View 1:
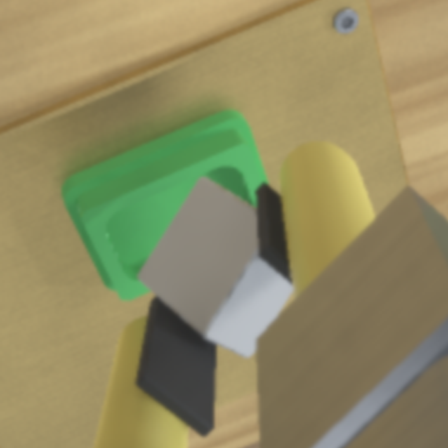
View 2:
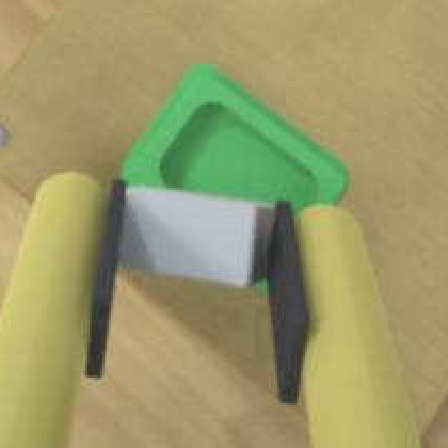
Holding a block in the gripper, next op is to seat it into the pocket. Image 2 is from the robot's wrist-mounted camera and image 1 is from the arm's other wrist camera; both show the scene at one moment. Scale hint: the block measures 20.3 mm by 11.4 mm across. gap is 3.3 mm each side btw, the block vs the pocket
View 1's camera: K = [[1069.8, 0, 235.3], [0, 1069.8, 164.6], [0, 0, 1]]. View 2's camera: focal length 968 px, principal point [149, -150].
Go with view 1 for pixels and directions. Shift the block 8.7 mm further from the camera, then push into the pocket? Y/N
No. Swing the block's tail end 17.3° to the left and 3.7° further from the camera, pivoting on its leading end. Roll it 29.5° clockwise, as seen from its tail end. Then make that move, and slide it straight in.
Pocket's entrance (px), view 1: [183, 224]
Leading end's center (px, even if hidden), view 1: [190, 238]
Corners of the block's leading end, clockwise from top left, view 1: [200, 176], [241, 201], [180, 298], [137, 276]
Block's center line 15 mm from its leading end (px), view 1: [239, 275]
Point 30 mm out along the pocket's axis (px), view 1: [234, 332]
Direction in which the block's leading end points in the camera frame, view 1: [-0.55, -0.34, 0.77]
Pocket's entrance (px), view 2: [238, 178]
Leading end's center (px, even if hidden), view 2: [217, 232]
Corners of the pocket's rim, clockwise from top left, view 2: [207, 92], [327, 182], [271, 268], [149, 174]
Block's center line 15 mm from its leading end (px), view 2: [195, 234]
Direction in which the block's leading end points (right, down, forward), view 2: [0.29, 0.33, 0.90]
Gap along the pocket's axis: 14.4 mm
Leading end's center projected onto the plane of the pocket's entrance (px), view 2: [212, 219]
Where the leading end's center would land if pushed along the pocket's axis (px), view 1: [167, 191]
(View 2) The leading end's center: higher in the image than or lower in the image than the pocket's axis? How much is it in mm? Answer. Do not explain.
7.1 mm lower
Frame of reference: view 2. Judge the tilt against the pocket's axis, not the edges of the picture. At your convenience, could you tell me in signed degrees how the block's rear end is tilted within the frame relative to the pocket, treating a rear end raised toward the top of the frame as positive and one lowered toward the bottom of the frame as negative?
+6.6°
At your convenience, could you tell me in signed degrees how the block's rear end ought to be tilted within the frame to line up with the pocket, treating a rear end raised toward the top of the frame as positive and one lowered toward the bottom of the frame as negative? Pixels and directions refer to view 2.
-6.6°
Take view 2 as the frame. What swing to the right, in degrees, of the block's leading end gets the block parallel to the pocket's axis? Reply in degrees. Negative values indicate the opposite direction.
-16.4
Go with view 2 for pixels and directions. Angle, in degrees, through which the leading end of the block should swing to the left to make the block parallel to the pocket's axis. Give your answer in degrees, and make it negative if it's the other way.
+16.4
